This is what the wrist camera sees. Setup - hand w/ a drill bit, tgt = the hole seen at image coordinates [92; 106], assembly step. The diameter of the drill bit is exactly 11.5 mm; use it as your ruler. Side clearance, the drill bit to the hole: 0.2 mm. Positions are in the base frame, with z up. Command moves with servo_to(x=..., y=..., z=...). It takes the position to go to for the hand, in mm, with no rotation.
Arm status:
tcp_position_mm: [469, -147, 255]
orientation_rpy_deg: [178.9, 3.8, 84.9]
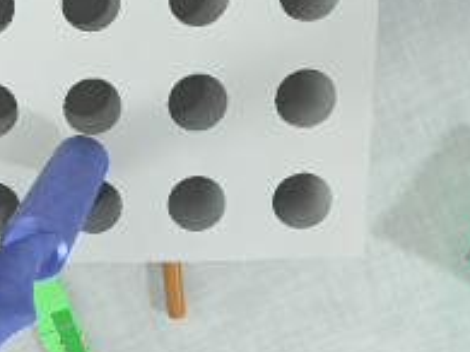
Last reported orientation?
[178.9, 3.8, 84.9]
